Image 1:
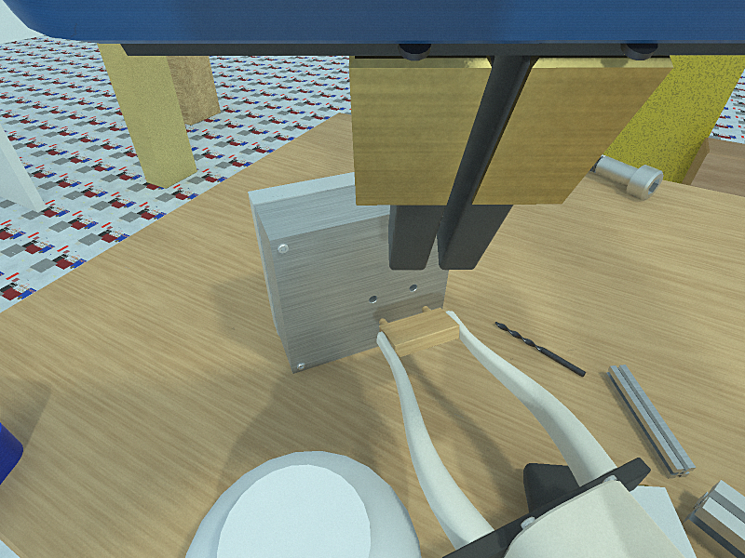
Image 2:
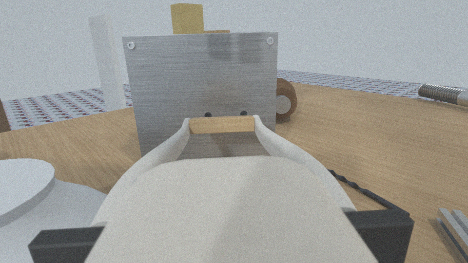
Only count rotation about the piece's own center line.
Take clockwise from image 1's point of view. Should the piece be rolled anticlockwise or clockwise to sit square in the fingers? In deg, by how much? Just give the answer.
0°
